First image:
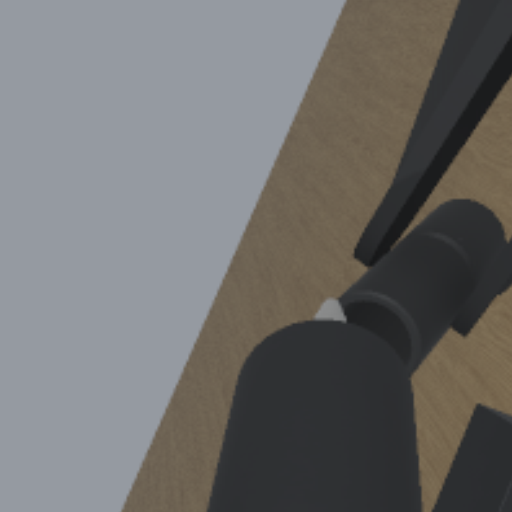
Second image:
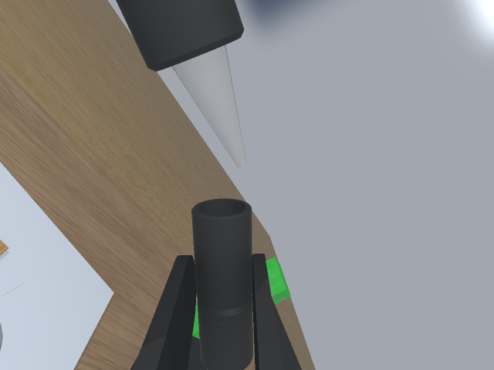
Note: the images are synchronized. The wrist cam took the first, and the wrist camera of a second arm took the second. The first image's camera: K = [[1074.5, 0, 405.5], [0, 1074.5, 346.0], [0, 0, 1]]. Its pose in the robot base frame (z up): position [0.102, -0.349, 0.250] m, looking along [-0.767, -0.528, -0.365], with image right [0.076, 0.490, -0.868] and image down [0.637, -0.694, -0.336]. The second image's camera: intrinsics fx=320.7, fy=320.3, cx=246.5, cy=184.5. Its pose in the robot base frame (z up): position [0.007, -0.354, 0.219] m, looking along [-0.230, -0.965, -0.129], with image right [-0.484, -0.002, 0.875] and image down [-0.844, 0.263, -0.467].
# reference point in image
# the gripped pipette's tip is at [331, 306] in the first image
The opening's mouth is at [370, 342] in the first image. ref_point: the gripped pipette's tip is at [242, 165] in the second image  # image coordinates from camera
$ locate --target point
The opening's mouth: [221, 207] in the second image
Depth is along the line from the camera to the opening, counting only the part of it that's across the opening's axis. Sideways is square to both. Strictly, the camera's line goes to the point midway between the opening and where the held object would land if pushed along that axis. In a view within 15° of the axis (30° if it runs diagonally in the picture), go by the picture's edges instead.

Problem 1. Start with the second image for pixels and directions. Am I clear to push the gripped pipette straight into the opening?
No. Swing the gripped pipette's back end 20° to the right and 10° away from the viewer, pivoting on its tip. Move the gripped pipette 5 mm to the left and 9 mm away from the viewer. Then push it straight in.
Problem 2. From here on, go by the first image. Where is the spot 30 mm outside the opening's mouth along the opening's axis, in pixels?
[272, 446]
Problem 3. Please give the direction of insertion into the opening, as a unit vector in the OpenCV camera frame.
[0.34, -0.40, 0.85]
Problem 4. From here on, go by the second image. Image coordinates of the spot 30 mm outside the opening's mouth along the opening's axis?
[217, 80]
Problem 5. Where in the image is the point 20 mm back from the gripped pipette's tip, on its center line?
[205, 72]
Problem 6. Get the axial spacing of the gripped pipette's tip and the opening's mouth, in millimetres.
12
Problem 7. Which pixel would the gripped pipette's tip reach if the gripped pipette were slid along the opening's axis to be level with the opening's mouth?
[243, 219]
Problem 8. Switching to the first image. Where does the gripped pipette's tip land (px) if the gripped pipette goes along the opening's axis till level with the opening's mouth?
[368, 272]
